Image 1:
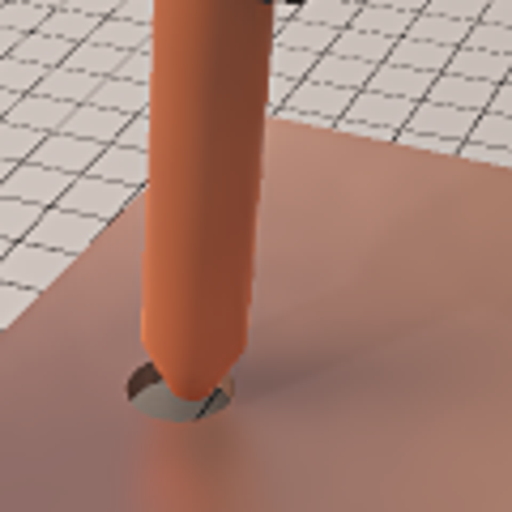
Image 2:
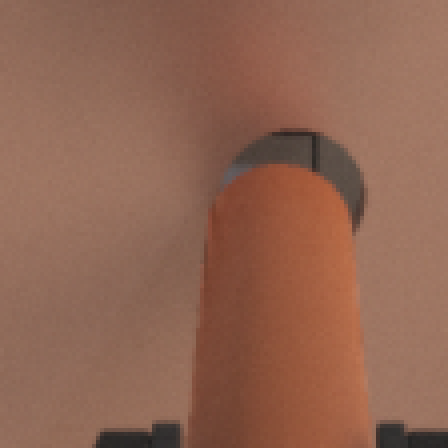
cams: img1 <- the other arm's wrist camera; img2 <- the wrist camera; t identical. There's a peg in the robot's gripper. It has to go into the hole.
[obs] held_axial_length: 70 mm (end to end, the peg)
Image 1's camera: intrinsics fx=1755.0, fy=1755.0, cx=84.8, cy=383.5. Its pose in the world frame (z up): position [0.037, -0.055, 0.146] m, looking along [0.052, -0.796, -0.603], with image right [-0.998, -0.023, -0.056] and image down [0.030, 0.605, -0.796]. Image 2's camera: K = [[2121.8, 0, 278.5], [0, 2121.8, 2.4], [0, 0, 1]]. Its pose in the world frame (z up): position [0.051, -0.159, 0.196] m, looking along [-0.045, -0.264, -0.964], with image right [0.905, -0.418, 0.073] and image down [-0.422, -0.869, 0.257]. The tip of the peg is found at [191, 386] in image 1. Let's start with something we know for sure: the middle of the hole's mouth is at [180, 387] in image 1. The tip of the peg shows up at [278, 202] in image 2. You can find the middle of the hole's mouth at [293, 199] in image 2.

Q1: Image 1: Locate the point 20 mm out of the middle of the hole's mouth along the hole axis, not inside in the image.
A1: [176, 250]

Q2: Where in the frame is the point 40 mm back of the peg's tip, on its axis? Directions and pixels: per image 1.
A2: [208, 99]

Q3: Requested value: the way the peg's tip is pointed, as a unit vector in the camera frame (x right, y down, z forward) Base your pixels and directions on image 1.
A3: [-0.01, 0.78, 0.63]

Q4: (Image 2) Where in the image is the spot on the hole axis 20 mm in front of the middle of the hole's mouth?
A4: [312, 283]

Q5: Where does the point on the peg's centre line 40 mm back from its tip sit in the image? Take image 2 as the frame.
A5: [278, 394]

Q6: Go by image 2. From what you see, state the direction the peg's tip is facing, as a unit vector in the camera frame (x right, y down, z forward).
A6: [0.00, -0.26, 0.97]

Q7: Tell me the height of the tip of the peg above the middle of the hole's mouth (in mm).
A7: 0.3 mm

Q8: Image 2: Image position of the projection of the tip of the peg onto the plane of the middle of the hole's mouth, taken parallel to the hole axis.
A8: [278, 201]

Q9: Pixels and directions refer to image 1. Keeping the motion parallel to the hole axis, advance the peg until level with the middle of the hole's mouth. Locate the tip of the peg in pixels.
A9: [191, 389]

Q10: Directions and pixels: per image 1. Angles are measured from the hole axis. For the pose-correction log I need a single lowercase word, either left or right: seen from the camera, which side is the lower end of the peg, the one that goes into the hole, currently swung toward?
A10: left

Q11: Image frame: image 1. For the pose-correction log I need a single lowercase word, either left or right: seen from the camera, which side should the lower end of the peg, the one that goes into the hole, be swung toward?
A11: right

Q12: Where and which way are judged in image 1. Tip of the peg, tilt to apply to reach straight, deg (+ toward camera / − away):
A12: 2°
